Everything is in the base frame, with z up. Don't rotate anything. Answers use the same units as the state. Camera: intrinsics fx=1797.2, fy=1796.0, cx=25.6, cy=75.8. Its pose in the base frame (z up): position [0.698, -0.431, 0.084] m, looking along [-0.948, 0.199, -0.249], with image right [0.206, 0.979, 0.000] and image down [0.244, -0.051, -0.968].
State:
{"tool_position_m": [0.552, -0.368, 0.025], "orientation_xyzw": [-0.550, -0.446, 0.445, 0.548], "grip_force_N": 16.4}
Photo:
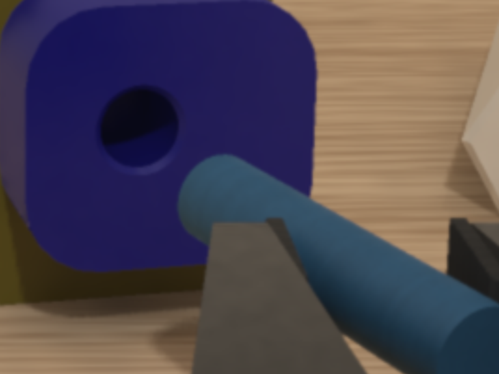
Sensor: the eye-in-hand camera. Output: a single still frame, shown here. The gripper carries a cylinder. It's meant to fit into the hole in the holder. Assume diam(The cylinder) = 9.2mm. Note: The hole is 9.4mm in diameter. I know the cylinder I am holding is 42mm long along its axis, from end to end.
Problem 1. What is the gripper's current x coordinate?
0.552 m

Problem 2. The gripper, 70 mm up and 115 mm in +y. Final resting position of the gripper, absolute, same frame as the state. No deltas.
[0.552, -0.253, 0.095]
